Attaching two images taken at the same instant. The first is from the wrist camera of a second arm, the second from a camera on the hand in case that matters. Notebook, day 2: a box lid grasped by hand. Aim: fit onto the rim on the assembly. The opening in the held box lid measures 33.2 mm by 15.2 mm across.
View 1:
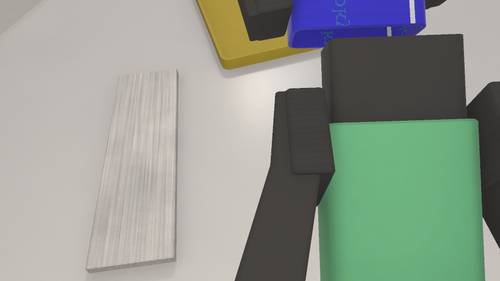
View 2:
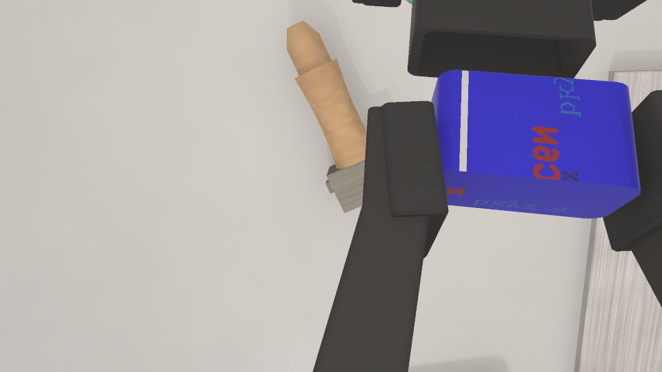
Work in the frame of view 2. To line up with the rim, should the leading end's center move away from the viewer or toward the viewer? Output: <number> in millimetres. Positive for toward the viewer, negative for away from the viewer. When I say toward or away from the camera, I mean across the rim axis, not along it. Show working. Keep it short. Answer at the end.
View 2: leading end at (521, 99), rim at (495, 58)
View 1: leading end at (352, 37), rim at (387, 44)
Let g be the gap along the axis, d the offset away from view 2's camera, and s the offset to the right in view 2
s ≈ 4.7 mm
In view 2 it looks 8.4 mm out along the axis: 0.79 g + 0.62 d - 0.02 s = 8.4
In view 1 it looks 3.0 mm out along the axis: 0.97 g - 0.2 d + 0.15 s = 3.0
Solving: g = 4.1 mm, d = 8.5 mm
So: 8.5
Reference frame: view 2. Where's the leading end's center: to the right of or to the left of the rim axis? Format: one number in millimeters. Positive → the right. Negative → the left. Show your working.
Leading end at (521, 99), rim at (495, 58)
Gap along the axis ≈ 4.1 mm
Pushed straight on, it lands at (521, 82)
Its miss has a component of 25.4 px to the right
Scale that way ≈ 5.38 px/mm
Offset = 25.4 / 5.38 = 4.7 mm
So: 4.7
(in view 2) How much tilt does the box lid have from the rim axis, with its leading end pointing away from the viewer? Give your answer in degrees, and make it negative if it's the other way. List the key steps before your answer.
If it were straight, the box lid would be seen about 56° from end-on
It's seen about 58° from end-on
Its tail end leans 58 - 56 = 2° away from the viewer, so its leading end points toward the viewer
So: -2
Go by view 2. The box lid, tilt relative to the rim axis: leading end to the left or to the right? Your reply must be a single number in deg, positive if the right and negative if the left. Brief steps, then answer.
Leading end at (521, 99)
20 mm back along its center line: (524, 192)
If it were straight, that would be at (525, 190)
The difference has a component of 1.1 px to the left
At about 5.79 px/mm, that's 1.1 / 5.79 = 0.2 mm
Its tail end leans asin(0.2 / 20) = 1° that way, so its leading end points to the right
So: 1
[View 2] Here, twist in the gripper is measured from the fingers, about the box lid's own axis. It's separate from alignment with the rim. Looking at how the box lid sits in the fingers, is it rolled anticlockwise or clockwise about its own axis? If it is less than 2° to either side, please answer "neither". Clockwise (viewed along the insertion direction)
neither
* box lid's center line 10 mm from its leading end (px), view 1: (351, 2)
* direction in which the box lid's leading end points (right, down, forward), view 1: [0.03, 1.00, -0.06]
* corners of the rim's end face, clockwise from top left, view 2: (414, 26), (600, 39), (567, 87), (406, 75)
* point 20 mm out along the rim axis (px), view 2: (496, 150)
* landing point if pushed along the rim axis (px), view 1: (353, 52)
